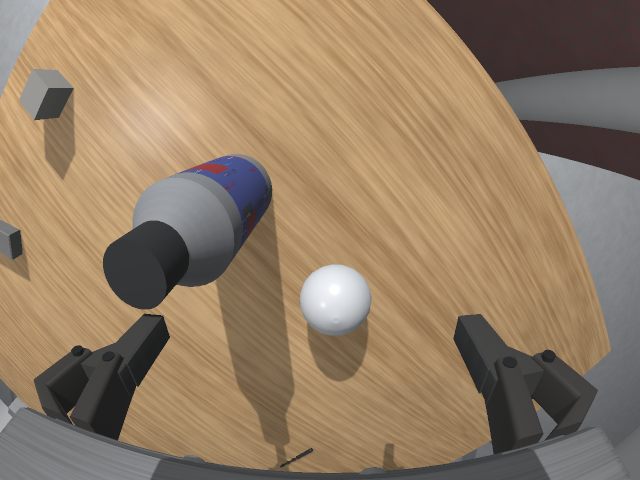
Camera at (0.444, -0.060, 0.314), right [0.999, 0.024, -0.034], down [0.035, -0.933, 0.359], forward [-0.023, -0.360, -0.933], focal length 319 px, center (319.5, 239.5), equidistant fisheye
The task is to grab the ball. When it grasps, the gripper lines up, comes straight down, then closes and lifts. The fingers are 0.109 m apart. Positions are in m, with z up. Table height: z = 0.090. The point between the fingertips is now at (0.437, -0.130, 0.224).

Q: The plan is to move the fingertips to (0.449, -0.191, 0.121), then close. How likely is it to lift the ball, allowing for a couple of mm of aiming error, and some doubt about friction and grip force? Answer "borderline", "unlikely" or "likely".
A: likely

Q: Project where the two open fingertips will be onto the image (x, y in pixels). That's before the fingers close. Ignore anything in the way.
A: (258, 312) and (406, 311)
